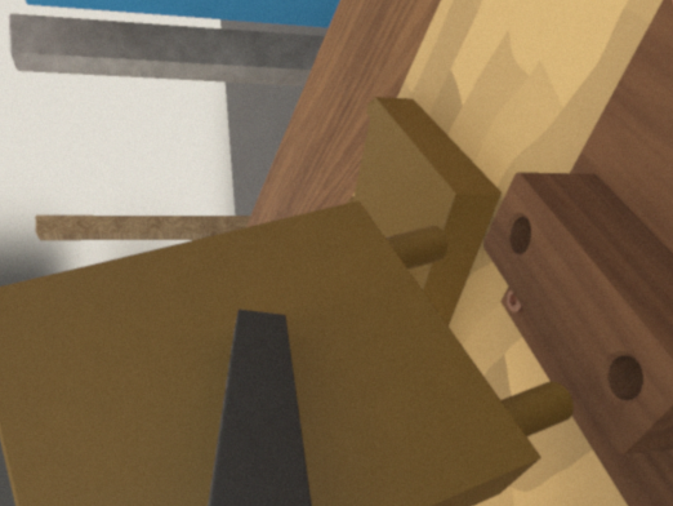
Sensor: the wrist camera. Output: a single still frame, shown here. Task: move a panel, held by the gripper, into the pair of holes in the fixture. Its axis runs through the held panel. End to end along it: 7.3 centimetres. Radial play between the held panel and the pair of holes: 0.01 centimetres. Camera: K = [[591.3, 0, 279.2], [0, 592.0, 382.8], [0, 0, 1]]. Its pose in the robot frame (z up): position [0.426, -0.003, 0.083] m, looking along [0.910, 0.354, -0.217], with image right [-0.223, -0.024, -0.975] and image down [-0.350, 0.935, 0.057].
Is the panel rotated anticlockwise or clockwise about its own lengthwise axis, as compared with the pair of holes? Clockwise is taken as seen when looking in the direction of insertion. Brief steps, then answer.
Across its tip, its midline runs from (429, 230) to (572, 416)
Matched to the pair of holes, that would run from (425, 243) to (582, 405)
So it's rolled about 8° clockwise
Answer: clockwise
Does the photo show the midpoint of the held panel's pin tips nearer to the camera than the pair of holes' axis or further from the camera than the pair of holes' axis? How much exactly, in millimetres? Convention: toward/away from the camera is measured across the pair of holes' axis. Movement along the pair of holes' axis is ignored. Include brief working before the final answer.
Tip at (494, 314), pair of holes at (563, 298)
Gap along the axis ≈ 10.6 mm
Pushed straight in, it lands at (552, 312)
Its miss has a component of 10.3 px further from the camera
Scale that way ≈ 4.23 px/mm
Offset = 10.3 / 4.23 = 2.4 mm
Answer: further, 2.4 mm
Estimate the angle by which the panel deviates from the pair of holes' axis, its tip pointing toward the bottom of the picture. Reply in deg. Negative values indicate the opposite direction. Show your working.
Tip at (494, 314)
50 mm back along its center line: (196, 414)
If it were straight, that would be at (175, 326)
The difference has a component of 85.0 px toward the bottom of the picture
At about 7.28 px/mm, that's 85.0 / 7.28 = 11.7 mm
Its tail end leans asin(11.7 / 50) = 14° that way, so its tip points toward the top of the picture
Answer: -14
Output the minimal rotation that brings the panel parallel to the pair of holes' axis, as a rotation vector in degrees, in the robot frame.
[11, 10, 0]
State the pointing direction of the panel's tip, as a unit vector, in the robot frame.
[0.17, -0.20, -0.97]
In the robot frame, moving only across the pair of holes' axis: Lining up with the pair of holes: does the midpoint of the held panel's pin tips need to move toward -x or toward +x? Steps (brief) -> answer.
Move toward the bottom of the picture ≈ -2.1 mm, along [-0.25, 0.97, 0.00]
Move further from the camera ≈ -2.4 mm, along [0.97, 0.25, 0.00]
x: -2.1 × -0.25 + -2.4 × 0.97 = -1.8 mm
Answer: -x
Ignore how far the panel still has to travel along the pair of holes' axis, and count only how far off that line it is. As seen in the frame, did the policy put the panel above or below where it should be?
Below
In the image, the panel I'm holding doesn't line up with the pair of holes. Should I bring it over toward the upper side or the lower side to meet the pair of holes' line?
upper
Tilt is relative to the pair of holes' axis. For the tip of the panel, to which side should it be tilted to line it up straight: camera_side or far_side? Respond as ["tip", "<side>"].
["tip", "camera_side"]
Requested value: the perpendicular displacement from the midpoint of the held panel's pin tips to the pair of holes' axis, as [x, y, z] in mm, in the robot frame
[-1.8, -2.7, 0.0]
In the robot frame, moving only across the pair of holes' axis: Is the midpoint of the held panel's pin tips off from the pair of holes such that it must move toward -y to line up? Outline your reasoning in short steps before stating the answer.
Move toward the bottom of the picture ≈ -2.1 mm, along [-0.25, 0.97, 0.00]
Move further from the camera ≈ -2.4 mm, along [0.97, 0.25, 0.00]
y: -2.1 × 0.97 + -2.4 × 0.25 = -2.6 mm
Answer: yes
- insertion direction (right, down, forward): [0.97, -0.06, 0.22]
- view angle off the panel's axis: 52 degrees
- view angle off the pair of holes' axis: 52 degrees
